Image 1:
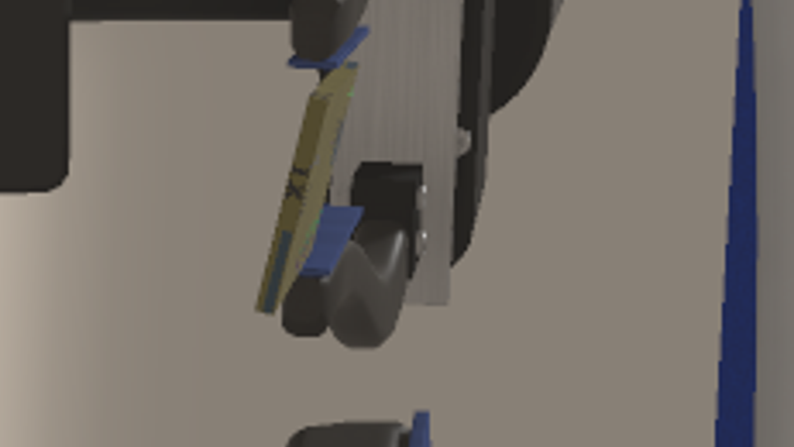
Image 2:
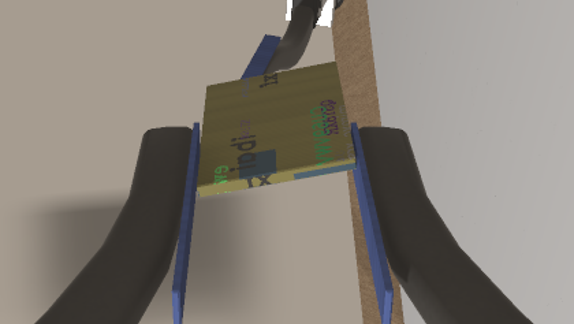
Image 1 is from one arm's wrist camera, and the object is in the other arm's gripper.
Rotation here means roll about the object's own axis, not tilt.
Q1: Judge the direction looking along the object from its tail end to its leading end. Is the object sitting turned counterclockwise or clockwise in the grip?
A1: Counterclockwise
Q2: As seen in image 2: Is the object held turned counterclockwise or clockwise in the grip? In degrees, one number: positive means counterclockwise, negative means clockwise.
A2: +12
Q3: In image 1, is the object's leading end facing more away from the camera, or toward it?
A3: Toward
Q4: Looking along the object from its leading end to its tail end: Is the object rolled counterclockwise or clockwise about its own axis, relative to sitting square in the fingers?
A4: Clockwise
